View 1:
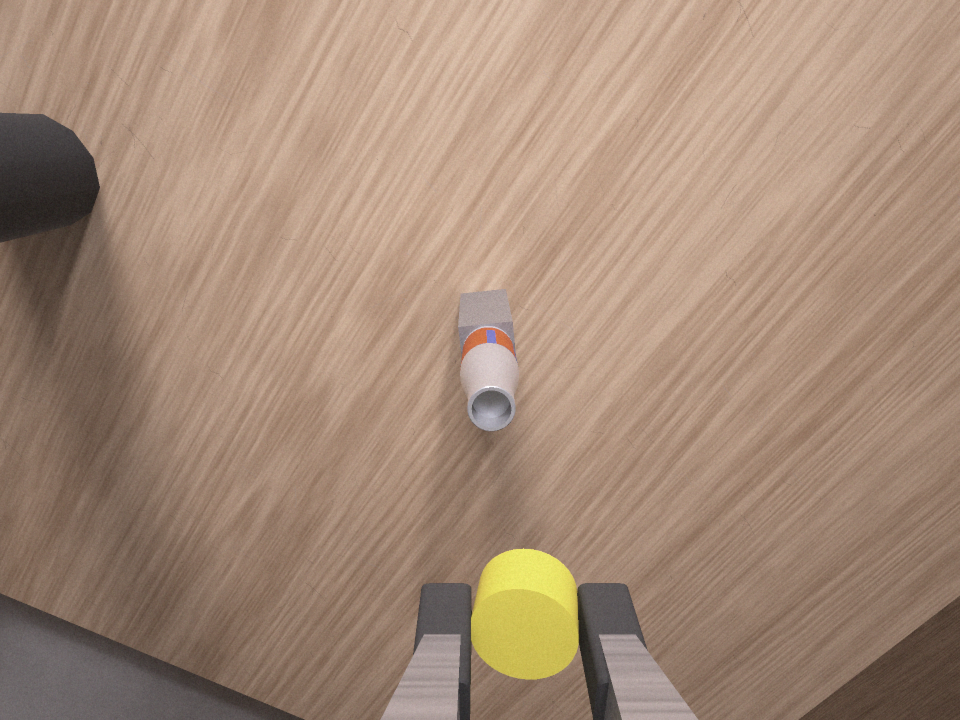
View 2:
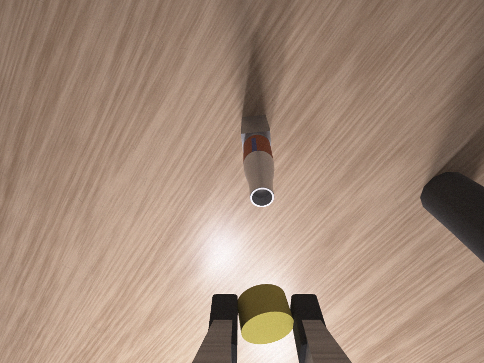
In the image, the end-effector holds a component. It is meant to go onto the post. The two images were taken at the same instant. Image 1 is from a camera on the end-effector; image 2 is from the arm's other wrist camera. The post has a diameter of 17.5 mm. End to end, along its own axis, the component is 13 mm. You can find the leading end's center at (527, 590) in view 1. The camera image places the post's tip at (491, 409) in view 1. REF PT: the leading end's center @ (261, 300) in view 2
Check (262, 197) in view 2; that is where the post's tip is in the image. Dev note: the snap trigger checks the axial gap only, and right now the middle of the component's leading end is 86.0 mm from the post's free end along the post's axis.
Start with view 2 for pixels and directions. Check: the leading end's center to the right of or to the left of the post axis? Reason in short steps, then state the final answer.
Leading end at (261, 300), post at (262, 197)
Gap along the axis ≈ 86.0 mm
Pushed straight on, it lands at (253, 187)
Its miss has a component of 7.3 px to the left
Scale that way ≈ 1.44 px/mm
Offset = 7.3 / 1.44 = 5.1 mm
=> left

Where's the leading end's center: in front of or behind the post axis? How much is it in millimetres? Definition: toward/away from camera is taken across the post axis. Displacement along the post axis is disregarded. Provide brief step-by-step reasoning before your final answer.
View 2: leading end at (261, 300), post at (262, 197)
View 1: leading end at (527, 590), post at (491, 409)
Let g be the gap along the axis, d the offset away from view 2's camera, and s the offset to the right in view 2
s ≈ -5.1 mm
In view 2 it looks 43.0 mm out along the axis: 0.59 g + 0.81 d + 0.02 s = 43.0
In view 1 it looks 38.6 mm out along the axis: 0.35 g - 0.94 d + 0.04 s = 38.6
Solving: g = 85.8 mm, d = -9.3 mm
=> in front, 9.3 mm

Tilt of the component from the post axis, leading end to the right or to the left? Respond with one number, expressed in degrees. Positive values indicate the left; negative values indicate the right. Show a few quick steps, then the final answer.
Leading end at (261, 300)
10 mm back along its center line: (266, 322)
If it were straight, that would be at (262, 323)
The difference has a component of 3.9 px to the right
At about 2.55 px/mm, that's 3.9 / 2.55 = 1.5 mm
Its back end leans asin(1.5 / 10) = 9° that way, so its leading end points to the left
=> 9
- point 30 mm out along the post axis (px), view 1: (493, 443)
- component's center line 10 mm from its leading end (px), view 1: (524, 625)
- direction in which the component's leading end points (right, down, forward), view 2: [-0.15, -0.50, 0.85]
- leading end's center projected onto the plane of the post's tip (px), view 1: (507, 432)
